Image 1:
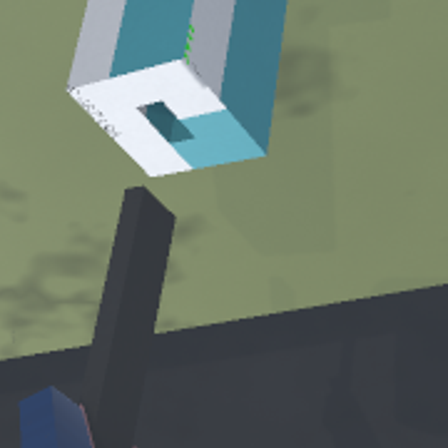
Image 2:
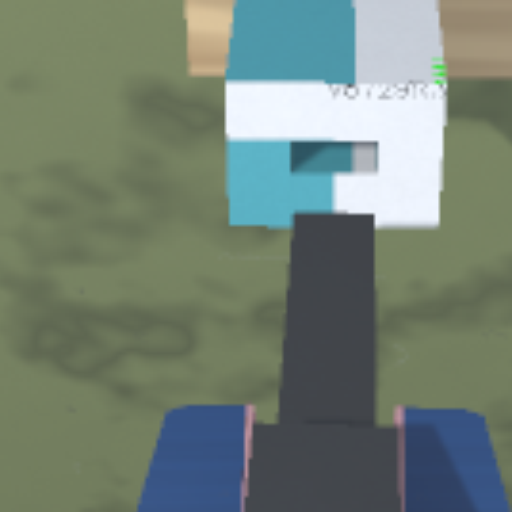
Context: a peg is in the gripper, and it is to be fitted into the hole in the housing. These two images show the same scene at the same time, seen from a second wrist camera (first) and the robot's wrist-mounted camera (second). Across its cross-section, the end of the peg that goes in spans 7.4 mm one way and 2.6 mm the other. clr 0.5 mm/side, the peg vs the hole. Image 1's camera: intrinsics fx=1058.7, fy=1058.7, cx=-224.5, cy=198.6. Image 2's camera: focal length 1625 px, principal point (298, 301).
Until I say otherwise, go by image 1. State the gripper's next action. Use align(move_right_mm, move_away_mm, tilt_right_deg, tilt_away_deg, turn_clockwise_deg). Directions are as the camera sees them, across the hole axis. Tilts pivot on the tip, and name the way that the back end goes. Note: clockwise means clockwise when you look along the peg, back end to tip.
align(0.0, 0.0, 1, -2, 0)
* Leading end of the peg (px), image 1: (151, 200)
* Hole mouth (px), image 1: (165, 122)
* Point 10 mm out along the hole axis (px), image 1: (153, 187)
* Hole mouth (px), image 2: (334, 157)
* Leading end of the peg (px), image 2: (334, 223)
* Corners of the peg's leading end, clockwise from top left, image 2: (293, 210), (375, 211), (374, 236), (293, 234)
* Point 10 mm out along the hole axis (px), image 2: (334, 212)
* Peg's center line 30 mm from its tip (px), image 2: (326, 425)
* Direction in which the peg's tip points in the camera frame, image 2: [0.04, -0.56, 0.83]
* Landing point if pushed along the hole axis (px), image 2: (334, 157)
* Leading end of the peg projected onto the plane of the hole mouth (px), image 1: (165, 122)
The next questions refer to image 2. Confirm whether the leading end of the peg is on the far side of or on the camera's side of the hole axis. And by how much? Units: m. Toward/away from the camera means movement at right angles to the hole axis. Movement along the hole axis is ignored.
0.0000 m
